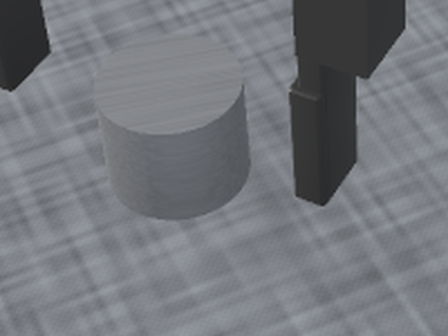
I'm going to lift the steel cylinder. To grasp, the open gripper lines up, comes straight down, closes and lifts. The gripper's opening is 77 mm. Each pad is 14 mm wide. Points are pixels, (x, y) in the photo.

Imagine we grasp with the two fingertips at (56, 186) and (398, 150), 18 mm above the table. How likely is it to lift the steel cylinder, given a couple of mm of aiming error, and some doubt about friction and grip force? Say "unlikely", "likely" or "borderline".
unlikely
